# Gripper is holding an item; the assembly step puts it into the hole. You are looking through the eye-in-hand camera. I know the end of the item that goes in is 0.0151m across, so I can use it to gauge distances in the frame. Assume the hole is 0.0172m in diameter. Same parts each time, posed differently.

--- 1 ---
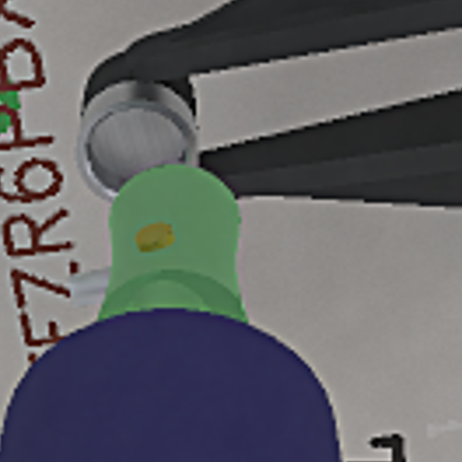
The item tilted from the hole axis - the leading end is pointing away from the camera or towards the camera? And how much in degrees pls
0 deg
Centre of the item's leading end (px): [175, 201]
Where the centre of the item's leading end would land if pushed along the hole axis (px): [174, 156]

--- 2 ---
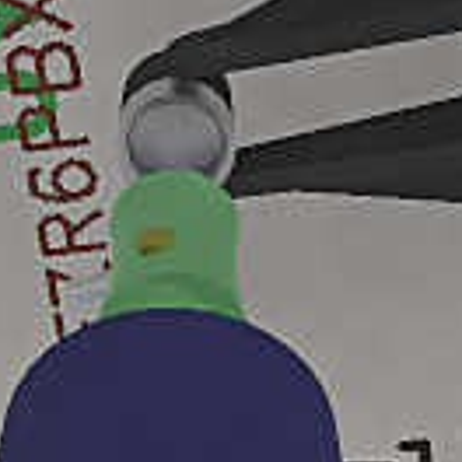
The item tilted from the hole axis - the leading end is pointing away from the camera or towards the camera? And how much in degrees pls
0 deg
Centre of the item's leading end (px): [174, 206]
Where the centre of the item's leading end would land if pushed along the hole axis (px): [175, 149]

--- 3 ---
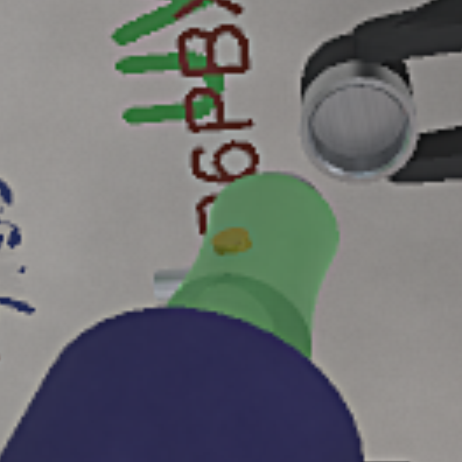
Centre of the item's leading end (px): [280, 210]
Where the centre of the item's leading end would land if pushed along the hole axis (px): [284, 136]

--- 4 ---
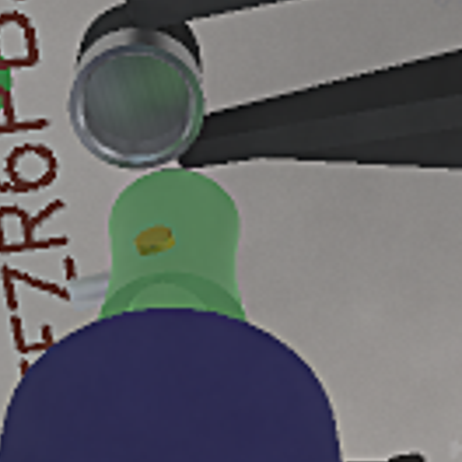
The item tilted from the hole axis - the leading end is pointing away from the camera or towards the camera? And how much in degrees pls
2 deg towards
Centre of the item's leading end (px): [174, 206]
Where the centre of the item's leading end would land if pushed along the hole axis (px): [174, 202]

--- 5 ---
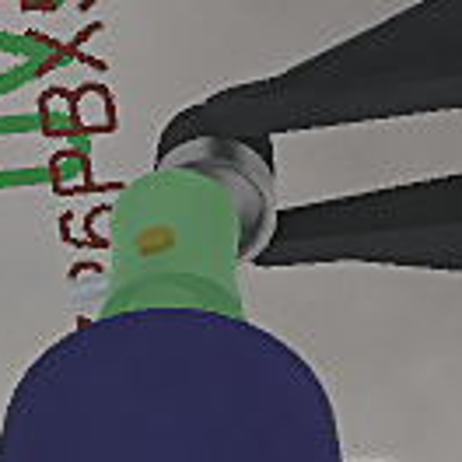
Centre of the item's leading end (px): [174, 206]
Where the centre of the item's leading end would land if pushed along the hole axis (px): [175, 198]

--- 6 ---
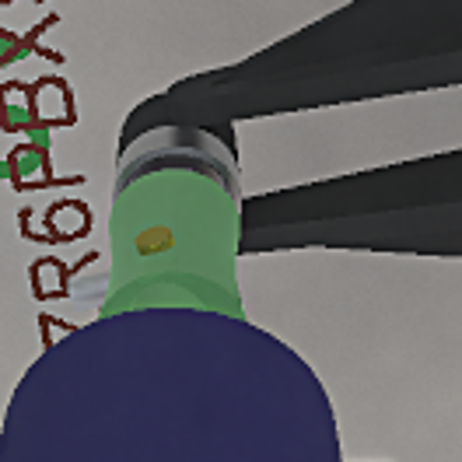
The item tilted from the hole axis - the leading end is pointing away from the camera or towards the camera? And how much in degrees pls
0 deg
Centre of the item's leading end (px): [174, 206]
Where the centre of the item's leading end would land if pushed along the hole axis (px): [174, 200]

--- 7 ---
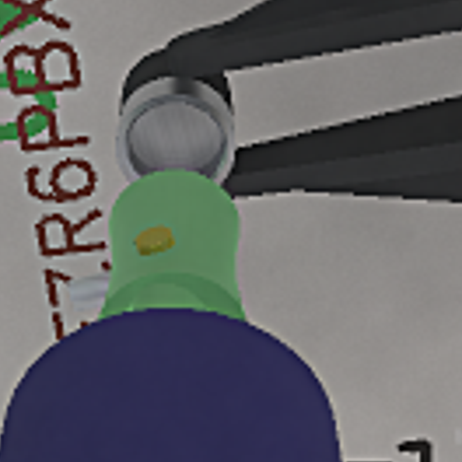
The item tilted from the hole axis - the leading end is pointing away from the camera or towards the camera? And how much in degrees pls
0 deg
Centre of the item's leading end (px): [174, 206]
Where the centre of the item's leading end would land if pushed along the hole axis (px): [176, 153]

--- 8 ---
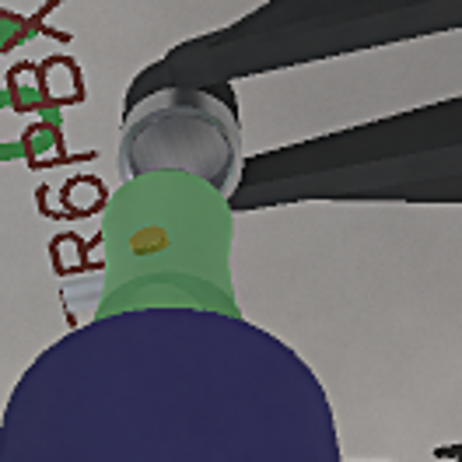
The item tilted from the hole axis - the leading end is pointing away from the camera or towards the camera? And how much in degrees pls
0 deg
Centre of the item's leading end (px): [167, 207]
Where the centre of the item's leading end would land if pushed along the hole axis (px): [168, 175]
